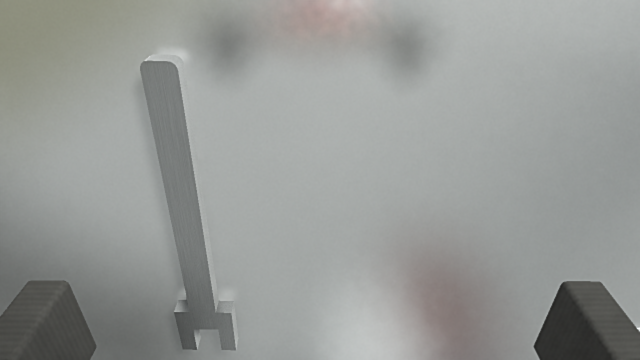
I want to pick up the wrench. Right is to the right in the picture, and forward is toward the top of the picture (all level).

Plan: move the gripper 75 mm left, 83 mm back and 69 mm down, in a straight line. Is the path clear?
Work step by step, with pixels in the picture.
Path of the gripper's tip: [316, 315] to [162, 317]
Height above the table: 101 mm to 32 mm
Nothing is in the way.
Answer: Yes.

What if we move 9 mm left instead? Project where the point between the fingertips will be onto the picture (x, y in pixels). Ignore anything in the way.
[276, 315]

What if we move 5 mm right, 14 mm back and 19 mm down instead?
[334, 294]

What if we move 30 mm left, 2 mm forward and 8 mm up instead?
[175, 341]
